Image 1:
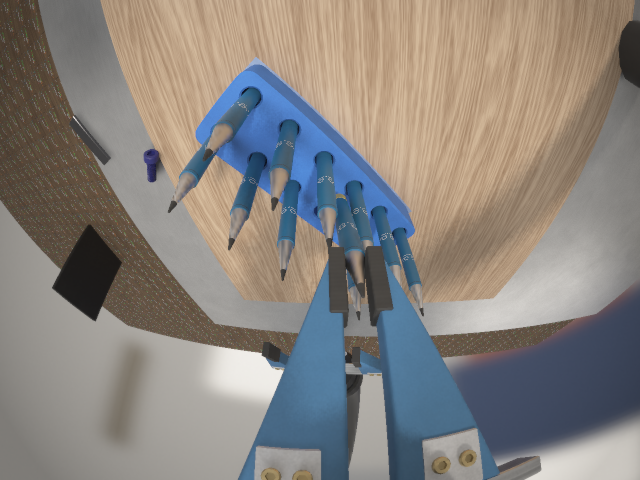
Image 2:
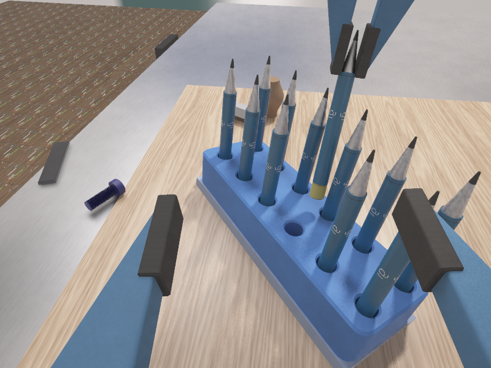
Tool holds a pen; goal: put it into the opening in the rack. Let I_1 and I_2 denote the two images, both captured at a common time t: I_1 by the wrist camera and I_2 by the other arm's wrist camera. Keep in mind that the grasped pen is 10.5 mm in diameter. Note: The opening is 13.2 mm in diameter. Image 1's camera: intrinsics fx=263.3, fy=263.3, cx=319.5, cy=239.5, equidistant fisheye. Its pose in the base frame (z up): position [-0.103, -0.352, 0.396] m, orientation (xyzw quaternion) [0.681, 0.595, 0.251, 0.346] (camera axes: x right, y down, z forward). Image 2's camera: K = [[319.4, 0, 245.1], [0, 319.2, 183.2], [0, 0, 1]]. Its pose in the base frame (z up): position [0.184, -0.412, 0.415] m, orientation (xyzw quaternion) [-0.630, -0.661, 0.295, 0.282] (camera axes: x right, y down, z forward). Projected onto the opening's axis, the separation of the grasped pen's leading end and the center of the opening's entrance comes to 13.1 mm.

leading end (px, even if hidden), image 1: [338, 200]
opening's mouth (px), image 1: [322, 212]
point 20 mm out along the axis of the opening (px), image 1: [322, 229]
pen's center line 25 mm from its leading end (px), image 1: [341, 211]
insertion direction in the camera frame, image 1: [-0.02, -0.71, 0.70]
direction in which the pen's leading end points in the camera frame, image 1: [-0.01, -0.43, 0.90]
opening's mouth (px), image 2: [294, 228]
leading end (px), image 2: [316, 197]
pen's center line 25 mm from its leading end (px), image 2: [324, 163]
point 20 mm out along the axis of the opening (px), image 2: [300, 206]
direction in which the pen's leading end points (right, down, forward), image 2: [-0.16, 0.94, 0.30]
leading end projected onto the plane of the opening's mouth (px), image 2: [312, 211]
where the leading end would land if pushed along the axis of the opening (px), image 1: [337, 189]
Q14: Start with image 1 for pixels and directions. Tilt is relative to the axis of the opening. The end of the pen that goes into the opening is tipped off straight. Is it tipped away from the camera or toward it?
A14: away
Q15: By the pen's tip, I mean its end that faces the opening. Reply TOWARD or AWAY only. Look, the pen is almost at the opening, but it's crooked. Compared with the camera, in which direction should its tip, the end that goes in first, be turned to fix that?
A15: TOWARD
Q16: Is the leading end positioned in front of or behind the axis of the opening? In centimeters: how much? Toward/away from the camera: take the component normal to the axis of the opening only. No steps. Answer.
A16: 2.06 cm in front
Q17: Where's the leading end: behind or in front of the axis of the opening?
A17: in front
